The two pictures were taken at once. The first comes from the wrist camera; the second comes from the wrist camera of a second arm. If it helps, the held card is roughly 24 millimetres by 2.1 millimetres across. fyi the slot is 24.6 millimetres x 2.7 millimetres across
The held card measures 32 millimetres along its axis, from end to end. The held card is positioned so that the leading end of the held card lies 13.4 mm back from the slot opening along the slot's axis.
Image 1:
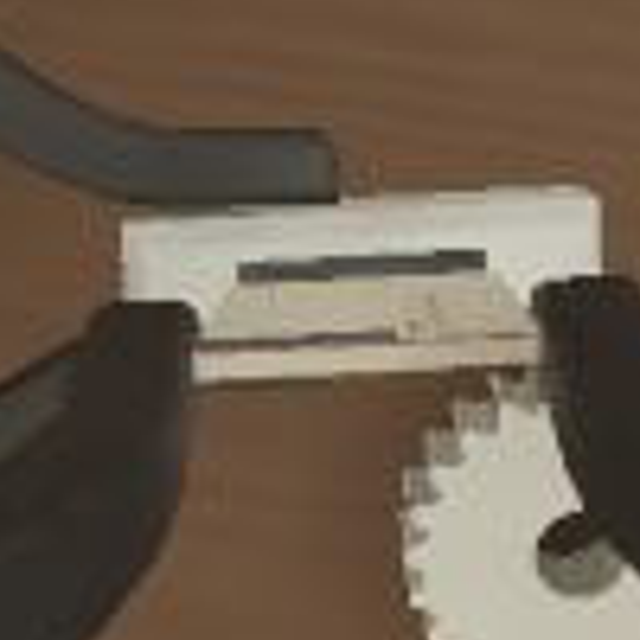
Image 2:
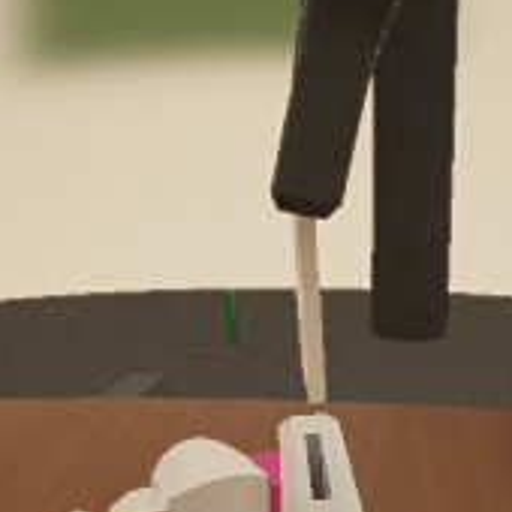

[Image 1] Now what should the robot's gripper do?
It's lined up and straight, so slide it straight in.
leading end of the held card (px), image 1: [363, 289]
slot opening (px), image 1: [362, 268]
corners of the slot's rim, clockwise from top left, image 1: [236, 262], [486, 248], [487, 275], [238, 289]
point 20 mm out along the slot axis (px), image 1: [365, 301]
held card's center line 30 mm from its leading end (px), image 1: [367, 353]
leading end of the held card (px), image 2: [312, 377]
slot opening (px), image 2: [316, 463]
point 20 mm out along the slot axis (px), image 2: [309, 332]
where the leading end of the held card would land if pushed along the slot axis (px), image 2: [316, 463]
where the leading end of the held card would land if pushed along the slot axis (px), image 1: [361, 269]
